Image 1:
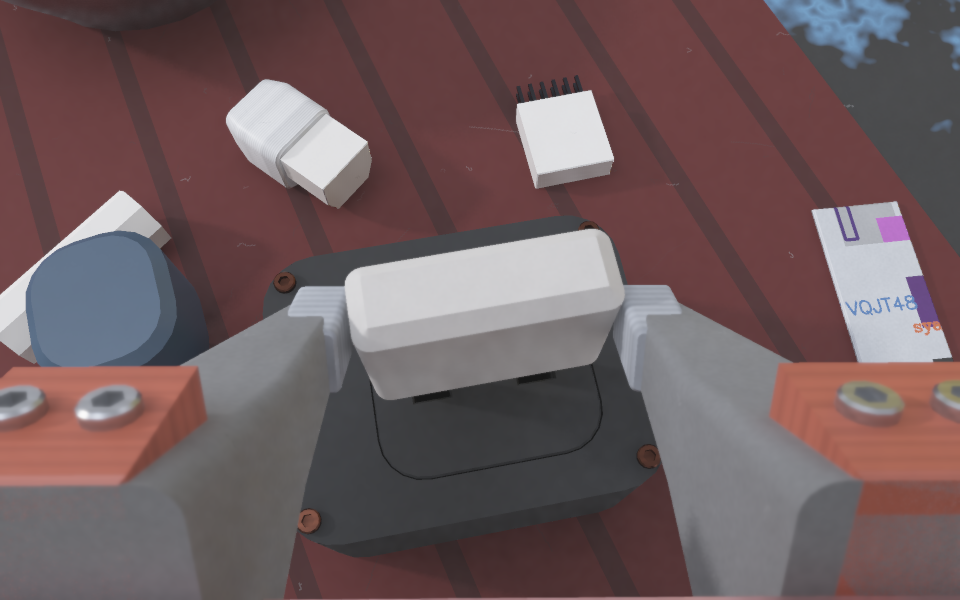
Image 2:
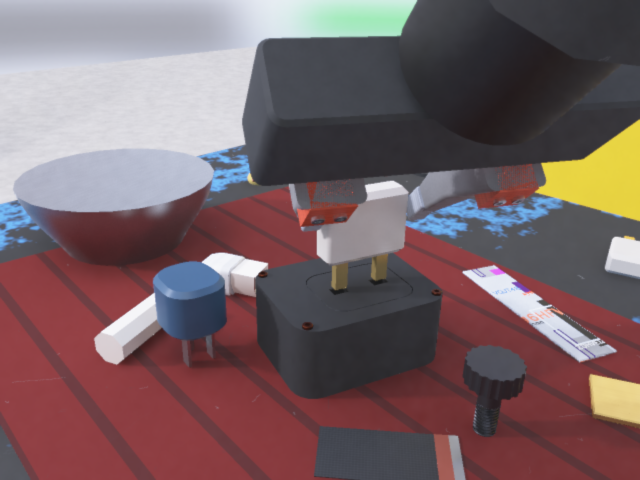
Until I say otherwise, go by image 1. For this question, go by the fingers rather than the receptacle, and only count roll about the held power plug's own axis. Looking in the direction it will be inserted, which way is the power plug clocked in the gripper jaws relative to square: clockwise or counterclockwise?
Counterclockwise
